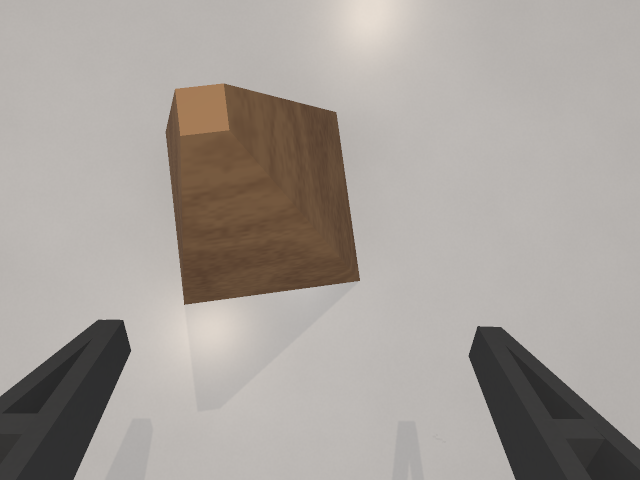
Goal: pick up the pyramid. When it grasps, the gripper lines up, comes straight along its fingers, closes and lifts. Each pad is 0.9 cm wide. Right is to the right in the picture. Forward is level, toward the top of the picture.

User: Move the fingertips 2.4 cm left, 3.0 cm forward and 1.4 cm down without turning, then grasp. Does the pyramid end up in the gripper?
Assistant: Yes.
